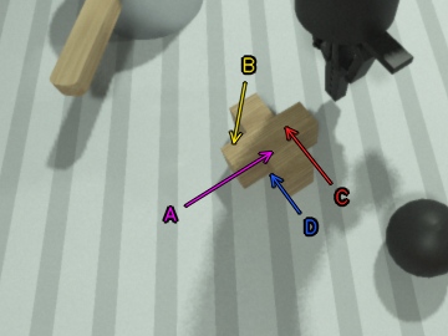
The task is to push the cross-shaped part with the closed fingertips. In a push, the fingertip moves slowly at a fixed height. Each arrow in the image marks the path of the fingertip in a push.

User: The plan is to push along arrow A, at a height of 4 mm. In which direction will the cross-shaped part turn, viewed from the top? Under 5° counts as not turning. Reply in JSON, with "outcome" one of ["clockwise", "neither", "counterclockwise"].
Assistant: {"outcome": "neither"}
